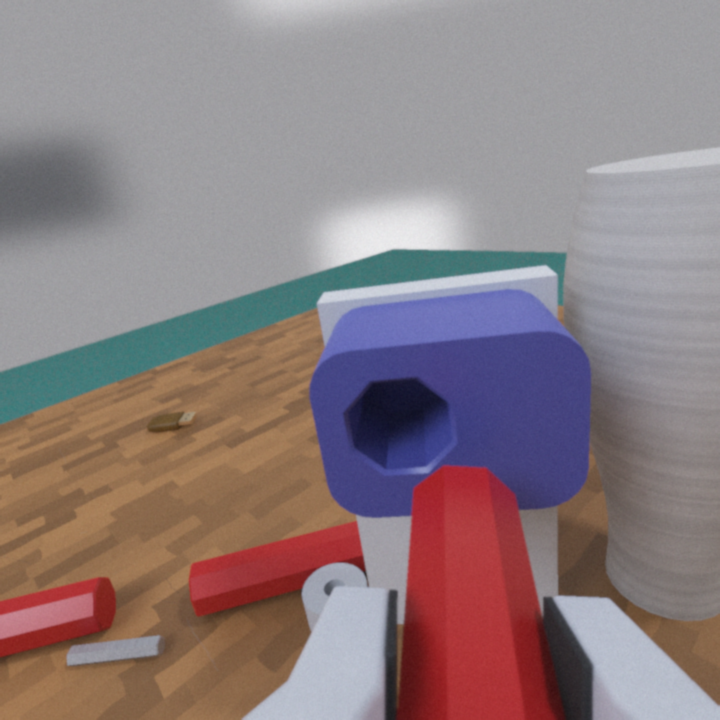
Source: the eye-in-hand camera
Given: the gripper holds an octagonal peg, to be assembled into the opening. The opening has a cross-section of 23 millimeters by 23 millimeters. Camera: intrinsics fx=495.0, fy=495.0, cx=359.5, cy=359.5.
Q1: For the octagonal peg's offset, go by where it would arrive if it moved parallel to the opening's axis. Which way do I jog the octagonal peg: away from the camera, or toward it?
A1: toward
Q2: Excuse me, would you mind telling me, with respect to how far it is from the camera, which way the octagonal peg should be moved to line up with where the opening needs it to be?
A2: Nearer the camera
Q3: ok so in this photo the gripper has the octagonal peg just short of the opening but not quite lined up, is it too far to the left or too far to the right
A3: too far to the right
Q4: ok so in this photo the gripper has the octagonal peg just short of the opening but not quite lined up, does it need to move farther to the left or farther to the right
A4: farther to the left
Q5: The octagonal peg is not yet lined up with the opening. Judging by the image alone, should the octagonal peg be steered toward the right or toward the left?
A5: Toward the left
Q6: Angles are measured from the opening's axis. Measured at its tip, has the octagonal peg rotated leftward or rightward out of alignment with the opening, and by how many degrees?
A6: Rightward, 3°
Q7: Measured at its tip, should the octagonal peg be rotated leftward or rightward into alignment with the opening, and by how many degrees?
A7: Leftward, 3°
